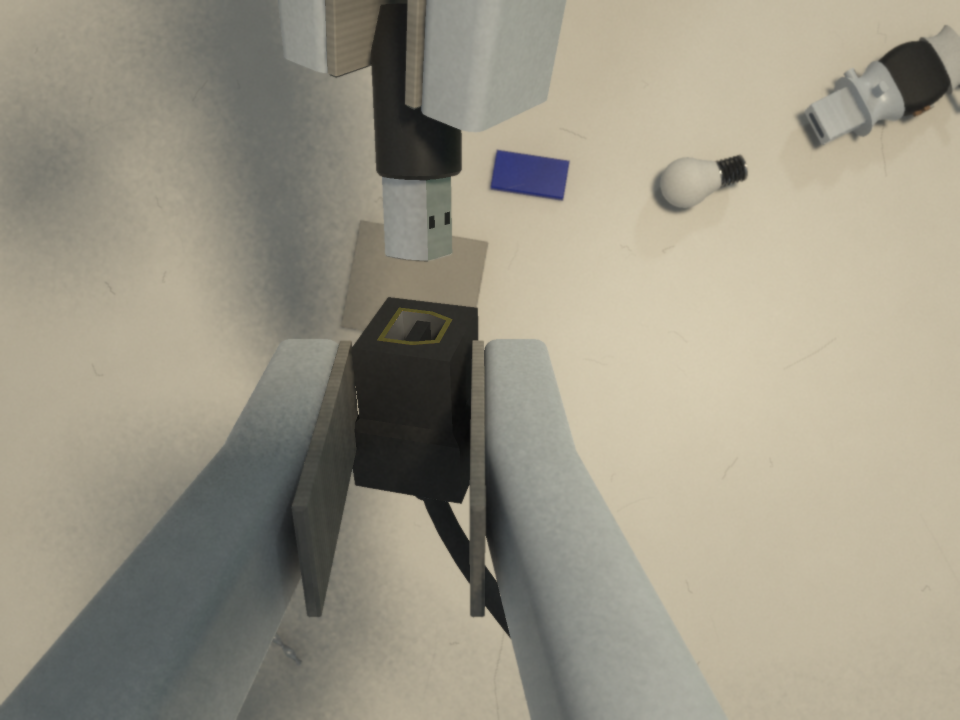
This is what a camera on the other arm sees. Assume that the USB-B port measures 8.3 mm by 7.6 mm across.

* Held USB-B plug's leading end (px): [421, 255]
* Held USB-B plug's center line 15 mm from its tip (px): [418, 153]
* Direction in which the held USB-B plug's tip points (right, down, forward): [0.00, 0.94, 0.35]
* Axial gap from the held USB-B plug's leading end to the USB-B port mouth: 10.6 mm
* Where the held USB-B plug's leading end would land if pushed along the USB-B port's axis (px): [425, 316]
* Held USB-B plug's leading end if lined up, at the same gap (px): [412, 265]
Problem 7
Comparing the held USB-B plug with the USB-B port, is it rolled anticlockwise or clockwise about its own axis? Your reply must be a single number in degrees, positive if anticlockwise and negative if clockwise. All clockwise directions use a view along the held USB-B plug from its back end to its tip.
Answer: -22.1
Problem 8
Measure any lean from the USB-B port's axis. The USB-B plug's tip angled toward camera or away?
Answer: toward
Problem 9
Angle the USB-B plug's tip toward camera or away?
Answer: away
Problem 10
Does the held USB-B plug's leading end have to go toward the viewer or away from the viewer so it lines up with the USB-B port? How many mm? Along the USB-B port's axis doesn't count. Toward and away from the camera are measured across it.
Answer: 3.2 mm toward
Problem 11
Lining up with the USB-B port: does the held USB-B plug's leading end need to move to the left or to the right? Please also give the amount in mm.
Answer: 1.4 mm left
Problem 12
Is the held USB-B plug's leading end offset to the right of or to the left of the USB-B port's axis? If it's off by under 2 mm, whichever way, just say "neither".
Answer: neither
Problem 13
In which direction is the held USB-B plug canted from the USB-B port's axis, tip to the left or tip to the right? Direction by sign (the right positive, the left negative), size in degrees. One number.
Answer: -1.8
